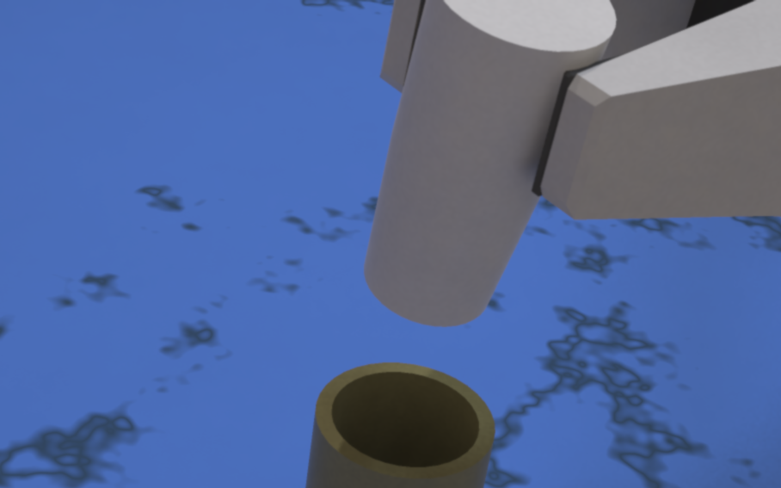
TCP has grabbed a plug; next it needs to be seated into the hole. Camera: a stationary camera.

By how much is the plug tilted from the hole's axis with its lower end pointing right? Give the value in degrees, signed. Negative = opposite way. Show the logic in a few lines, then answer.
Lower end at (427, 280)
30 mm back along its center line: (488, 102)
If it were straight, that would be at (461, 79)
The difference has a component of 30.5 px right
At about 8.16 px/mm, that's 30.5 / 8.16 = 3.7 mm
Its top leans asin(3.7 / 30) = 7° that way, so its lower end points left
Answer: -7
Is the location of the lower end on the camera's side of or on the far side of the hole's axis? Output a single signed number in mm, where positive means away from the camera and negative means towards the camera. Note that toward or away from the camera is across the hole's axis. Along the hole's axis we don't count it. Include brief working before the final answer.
Lower end at (427, 280), hole at (405, 417)
Gap along the axis ≈ 23.6 mm
Pushed straight in, it lands at (404, 415)
Its miss has a component of 1.3 px away from the camera
Scale that way ≈ 4.35 px/mm
Offset = 1.3 / 4.35 = 0.3 mm
Answer: 0.3
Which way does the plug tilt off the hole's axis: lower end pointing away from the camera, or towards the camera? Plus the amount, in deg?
Away, 8 degrees
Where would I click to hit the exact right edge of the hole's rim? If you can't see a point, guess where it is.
(479, 430)
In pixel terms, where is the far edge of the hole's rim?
(413, 373)
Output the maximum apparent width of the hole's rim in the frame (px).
149 px
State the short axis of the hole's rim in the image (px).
93 px
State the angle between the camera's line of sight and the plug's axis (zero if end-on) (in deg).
50 degrees
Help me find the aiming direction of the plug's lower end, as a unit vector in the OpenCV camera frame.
[-0.23, 0.73, 0.65]
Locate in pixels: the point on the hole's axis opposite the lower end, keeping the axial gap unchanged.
(428, 281)
